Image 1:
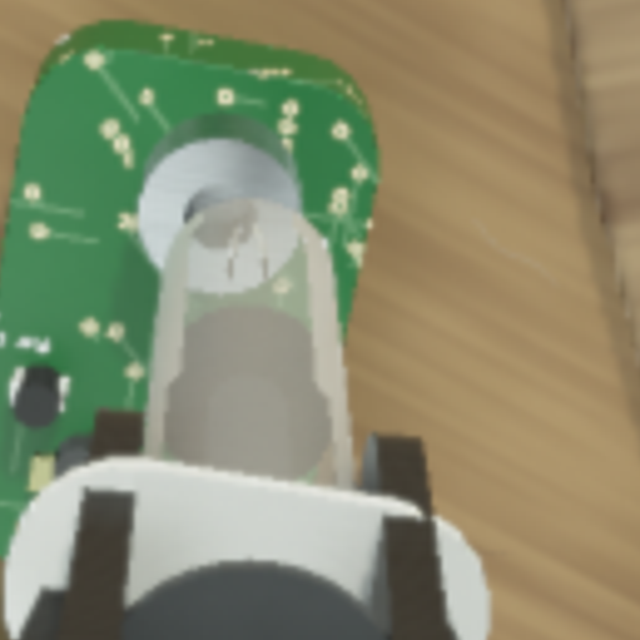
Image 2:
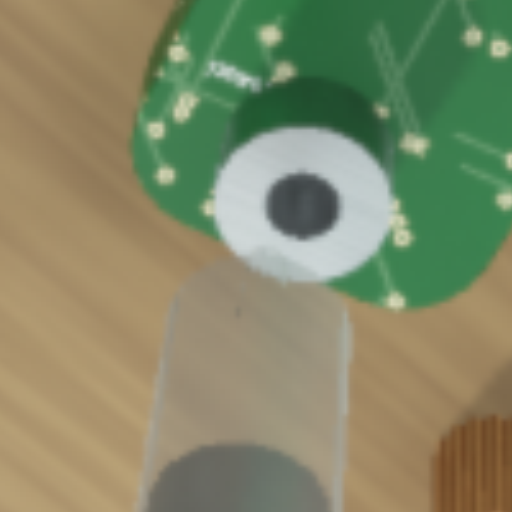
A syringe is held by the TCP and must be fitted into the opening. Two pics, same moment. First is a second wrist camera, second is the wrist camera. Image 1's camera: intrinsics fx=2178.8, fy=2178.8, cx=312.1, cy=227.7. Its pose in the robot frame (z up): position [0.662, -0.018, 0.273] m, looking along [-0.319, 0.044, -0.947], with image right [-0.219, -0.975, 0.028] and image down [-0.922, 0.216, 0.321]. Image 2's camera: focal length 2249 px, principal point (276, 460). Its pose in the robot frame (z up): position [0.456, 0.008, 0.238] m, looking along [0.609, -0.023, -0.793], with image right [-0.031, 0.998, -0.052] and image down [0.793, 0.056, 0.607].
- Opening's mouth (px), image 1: (220, 217)
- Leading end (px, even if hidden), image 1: (247, 239)
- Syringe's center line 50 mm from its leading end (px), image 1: (247, 415)
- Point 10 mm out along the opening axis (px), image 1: (219, 245)
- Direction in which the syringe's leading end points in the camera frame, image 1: [-0.03, -0.32, 0.95]
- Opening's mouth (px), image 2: (302, 206)
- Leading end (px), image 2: (265, 259)
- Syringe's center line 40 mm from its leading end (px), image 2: (241, 495)
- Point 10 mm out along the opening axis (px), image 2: (298, 255)
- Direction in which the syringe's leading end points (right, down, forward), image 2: [0.05, -0.61, 0.79]
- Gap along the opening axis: 10.7 mm
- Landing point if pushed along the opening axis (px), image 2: (271, 206)
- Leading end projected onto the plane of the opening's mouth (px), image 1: (247, 209)
